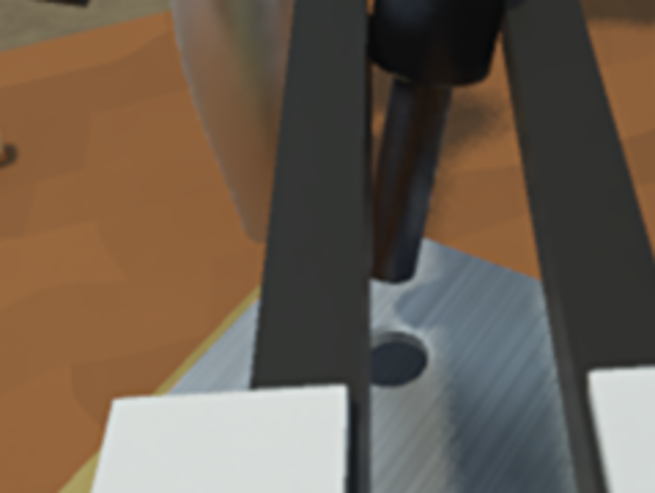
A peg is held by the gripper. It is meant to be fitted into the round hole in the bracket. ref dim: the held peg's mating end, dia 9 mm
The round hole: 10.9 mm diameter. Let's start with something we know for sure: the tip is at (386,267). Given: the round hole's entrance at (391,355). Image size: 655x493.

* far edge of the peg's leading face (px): (382,250)
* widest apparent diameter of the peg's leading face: 60 px
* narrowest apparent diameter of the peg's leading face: 32 px
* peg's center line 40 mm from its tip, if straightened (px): (358,41)
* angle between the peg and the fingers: 100.5°

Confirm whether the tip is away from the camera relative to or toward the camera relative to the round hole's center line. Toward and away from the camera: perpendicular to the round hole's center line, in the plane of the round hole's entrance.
away

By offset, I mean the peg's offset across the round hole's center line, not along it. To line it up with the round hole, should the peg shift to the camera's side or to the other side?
the camera's side

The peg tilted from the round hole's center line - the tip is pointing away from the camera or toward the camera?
toward

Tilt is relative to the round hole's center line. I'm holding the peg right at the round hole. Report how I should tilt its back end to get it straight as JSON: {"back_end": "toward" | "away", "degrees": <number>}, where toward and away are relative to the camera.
{"back_end": "toward", "degrees": 10.4}
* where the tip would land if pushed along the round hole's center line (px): (392,317)
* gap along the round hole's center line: 10.4 mm

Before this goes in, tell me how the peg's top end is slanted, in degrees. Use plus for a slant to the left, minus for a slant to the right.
-16.0°
